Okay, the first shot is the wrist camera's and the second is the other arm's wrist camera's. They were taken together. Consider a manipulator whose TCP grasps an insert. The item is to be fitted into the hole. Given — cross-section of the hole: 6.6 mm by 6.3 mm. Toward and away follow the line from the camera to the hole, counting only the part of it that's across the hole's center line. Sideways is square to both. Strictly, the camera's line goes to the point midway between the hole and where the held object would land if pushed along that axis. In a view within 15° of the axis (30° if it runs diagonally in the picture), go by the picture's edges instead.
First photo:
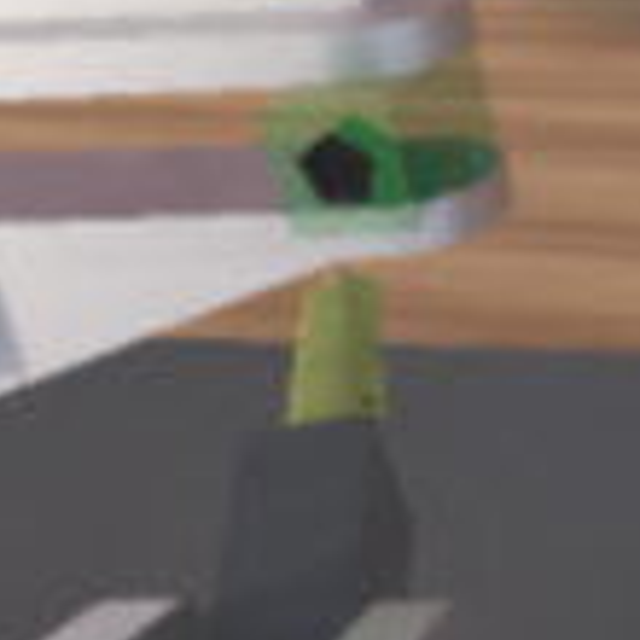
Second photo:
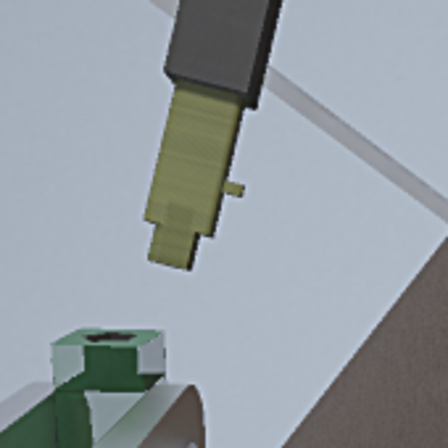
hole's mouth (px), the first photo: (338, 172)
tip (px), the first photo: (349, 297)
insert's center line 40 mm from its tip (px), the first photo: (313, 632)
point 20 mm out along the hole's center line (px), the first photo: (244, 265)
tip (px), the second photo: (170, 265)
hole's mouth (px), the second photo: (110, 337)
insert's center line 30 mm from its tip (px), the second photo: (222, 45)
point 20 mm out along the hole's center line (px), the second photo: (101, 181)
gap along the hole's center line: 9.2 mm
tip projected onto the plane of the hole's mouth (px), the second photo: (172, 335)
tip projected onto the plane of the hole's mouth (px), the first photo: (387, 253)
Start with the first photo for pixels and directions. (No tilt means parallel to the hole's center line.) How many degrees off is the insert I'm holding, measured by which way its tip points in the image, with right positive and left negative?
-14°
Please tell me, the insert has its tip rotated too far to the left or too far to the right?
Too far to the left.
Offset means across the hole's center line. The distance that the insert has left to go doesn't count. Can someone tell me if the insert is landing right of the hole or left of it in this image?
It's landing right of it.
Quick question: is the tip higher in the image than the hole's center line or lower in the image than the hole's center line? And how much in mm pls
lower, 7.2 mm
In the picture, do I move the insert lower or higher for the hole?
Move it higher in the picture.
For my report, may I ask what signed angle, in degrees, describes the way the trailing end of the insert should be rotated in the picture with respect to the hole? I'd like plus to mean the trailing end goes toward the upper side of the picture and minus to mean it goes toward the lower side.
+11°
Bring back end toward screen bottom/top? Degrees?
Toward screen top, 11°
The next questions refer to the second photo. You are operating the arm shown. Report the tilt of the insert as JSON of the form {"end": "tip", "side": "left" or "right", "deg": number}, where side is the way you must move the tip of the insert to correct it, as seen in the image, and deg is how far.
{"end": "tip", "side": "right", "deg": 15}
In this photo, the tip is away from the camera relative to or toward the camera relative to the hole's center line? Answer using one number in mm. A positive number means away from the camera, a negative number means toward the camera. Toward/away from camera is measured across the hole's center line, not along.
0.1
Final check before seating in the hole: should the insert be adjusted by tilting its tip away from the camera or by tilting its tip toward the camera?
It should be adjusted by tilting its tip 9° away from the camera.
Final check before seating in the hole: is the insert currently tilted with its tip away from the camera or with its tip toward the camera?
It is tilted with its tip 9° toward the camera.
